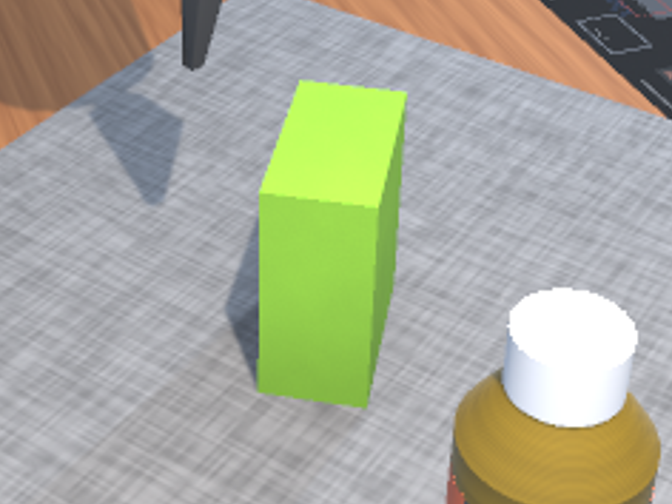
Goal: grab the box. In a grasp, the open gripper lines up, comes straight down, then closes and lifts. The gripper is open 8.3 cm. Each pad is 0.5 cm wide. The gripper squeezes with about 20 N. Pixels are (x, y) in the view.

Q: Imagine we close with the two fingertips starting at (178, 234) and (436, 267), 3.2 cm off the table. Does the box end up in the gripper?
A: Yes.
